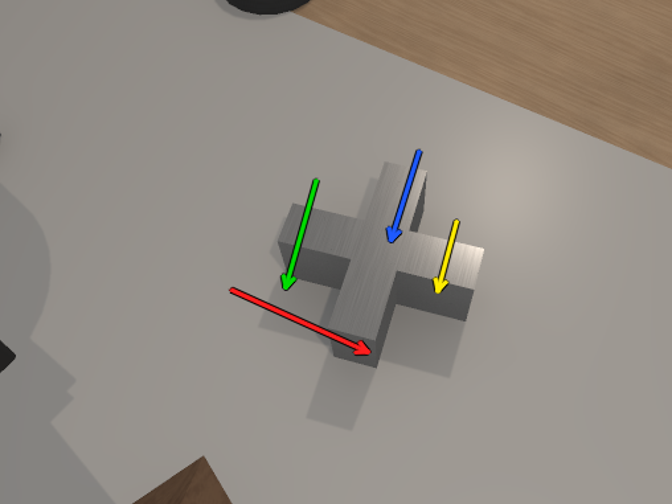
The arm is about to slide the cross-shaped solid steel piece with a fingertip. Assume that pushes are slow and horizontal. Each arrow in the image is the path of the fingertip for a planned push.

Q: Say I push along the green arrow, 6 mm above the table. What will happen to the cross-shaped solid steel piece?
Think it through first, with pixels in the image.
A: The push goes from (316, 180) to (285, 287).
In the image, it goes mostly down.
The center of mass is at (380, 263). Projected to the push's height, it's at (381, 274).
The push's line passes left of the center of mass.
Pushing down, left of the center of mass, turns it counterclockwise.
Answer: It slides, and turns counterclockwise by about 40° (seen from above).
